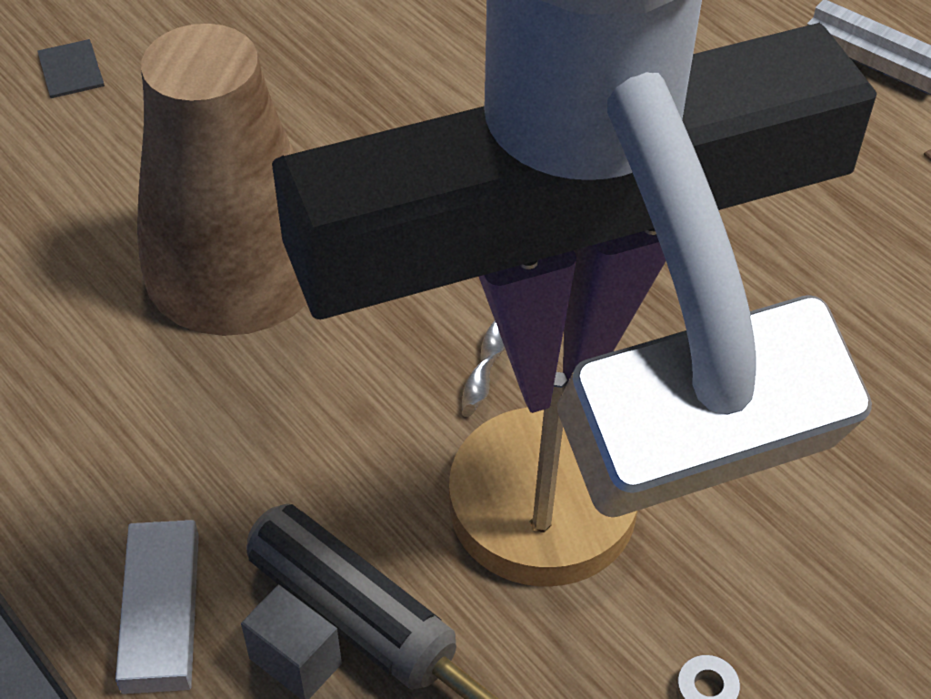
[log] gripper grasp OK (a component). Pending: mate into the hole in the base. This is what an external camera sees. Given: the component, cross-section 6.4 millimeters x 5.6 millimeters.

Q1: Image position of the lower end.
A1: [541, 523]

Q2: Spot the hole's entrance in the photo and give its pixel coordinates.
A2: [540, 523]

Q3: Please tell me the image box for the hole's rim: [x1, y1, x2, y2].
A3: [530, 515, 550, 531]

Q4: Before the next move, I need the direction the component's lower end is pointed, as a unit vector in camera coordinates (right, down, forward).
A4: [-0.02, 0.62, 0.79]

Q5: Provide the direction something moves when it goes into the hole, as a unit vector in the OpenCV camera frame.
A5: [0.00, 0.62, 0.78]

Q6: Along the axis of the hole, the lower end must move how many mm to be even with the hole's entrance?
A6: 2.0 mm

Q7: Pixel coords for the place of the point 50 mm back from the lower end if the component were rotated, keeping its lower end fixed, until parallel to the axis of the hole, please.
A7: [549, 438]

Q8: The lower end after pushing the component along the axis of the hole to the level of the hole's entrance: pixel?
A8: [541, 526]

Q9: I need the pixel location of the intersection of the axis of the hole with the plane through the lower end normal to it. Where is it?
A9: [540, 520]

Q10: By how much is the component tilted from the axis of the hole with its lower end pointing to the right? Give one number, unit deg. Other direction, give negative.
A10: -1

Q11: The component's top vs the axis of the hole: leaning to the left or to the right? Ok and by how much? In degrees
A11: Right, 1°

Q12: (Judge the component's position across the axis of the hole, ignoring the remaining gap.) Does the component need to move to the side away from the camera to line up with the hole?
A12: Yes

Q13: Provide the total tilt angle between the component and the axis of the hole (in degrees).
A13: 1°
